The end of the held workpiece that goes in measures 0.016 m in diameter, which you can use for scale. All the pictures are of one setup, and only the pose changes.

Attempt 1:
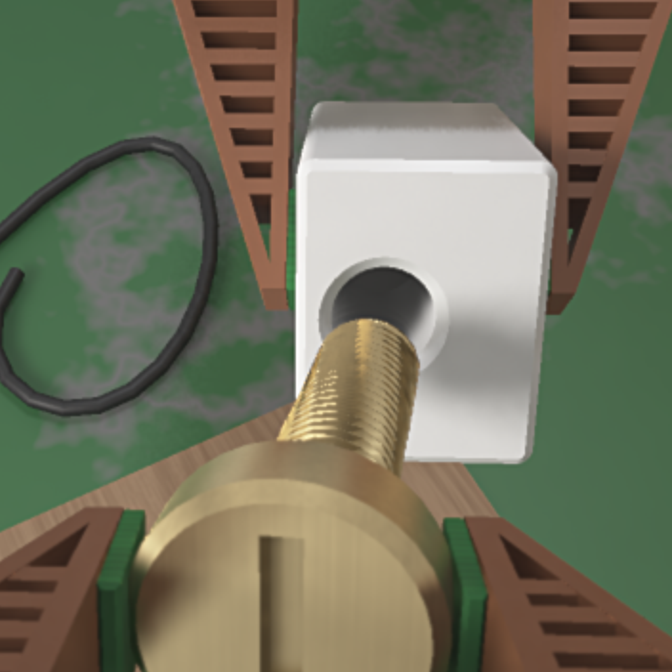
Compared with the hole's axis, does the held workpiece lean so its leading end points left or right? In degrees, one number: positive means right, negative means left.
6
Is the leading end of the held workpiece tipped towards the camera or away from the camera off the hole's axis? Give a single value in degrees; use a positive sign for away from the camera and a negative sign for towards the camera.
1
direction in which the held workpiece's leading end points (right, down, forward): [0.16, -0.38, 0.91]

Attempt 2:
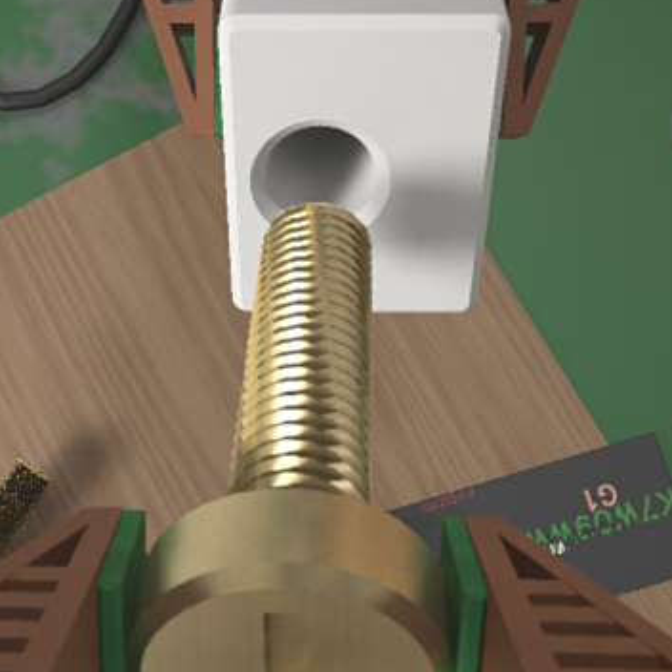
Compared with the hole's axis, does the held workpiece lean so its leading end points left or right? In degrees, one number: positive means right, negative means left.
2
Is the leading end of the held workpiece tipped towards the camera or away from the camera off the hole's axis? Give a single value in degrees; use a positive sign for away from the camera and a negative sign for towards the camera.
3
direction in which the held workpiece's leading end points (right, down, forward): [0.05, -0.65, 0.76]

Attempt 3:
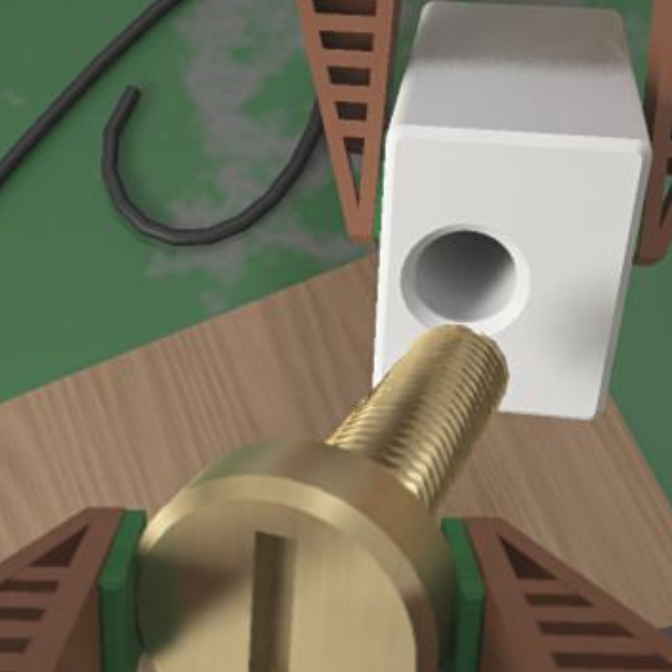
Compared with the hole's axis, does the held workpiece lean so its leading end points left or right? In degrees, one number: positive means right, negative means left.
11
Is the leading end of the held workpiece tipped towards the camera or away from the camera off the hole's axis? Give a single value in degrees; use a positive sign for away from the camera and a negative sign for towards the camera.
12
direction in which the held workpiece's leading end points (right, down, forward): [0.35, -0.36, 0.87]
